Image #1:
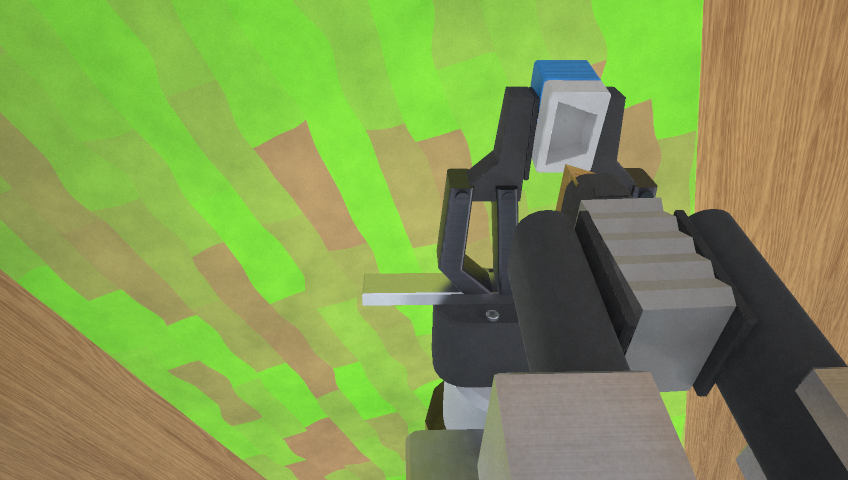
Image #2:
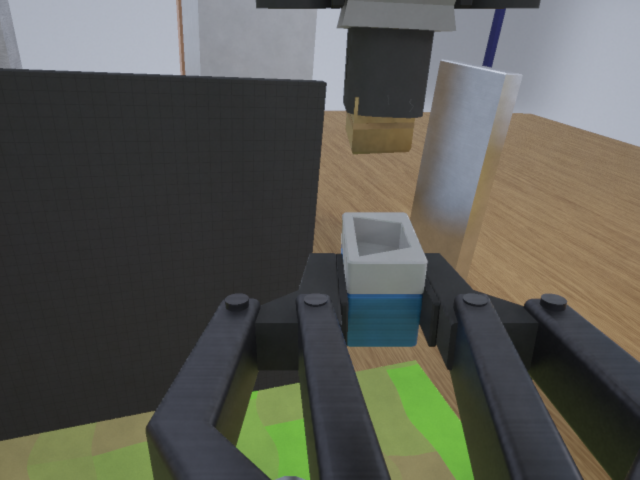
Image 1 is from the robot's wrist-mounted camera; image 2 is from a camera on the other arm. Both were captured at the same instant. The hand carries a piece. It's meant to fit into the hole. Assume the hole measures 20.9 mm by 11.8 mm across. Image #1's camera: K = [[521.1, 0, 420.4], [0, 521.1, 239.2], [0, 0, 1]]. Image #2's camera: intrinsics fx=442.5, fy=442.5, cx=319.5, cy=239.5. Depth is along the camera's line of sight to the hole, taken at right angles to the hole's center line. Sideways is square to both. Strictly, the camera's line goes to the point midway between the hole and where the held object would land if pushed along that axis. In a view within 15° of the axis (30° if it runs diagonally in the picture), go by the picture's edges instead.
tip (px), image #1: (578, 195)
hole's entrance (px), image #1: (571, 135)
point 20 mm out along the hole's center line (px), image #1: (590, 173)
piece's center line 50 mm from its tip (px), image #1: (661, 341)
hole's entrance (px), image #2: (380, 234)
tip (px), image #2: (376, 144)
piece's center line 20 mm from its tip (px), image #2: (387, 35)
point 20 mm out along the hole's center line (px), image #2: (386, 151)
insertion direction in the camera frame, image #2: [0.00, 0.89, 0.46]
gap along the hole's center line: 23.0 mm
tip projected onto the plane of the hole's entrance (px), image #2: (370, 244)
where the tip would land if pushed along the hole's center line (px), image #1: (558, 150)
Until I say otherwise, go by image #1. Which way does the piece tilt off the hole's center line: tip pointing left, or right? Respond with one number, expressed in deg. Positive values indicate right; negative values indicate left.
-3.6
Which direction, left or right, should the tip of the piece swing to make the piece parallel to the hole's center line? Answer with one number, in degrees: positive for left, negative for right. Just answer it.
-3.6
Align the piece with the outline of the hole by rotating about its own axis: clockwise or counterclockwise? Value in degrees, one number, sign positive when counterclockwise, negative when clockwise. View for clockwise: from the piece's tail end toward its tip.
0.0
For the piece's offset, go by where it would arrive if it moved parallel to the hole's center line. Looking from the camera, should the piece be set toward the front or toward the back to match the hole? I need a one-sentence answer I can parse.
It should be set toward the front.
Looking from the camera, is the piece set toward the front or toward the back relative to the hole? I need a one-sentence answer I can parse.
It is set toward the back.
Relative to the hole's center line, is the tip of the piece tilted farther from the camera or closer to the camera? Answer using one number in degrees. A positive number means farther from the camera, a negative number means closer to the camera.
1.0
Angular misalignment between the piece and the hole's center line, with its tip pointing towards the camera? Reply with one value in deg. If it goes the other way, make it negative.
-1.0
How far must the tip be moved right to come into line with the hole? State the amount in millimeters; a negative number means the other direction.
5.1
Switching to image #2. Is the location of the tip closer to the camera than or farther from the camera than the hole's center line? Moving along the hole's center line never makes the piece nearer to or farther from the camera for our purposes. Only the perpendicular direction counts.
closer
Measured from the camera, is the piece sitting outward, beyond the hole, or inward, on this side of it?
Inward
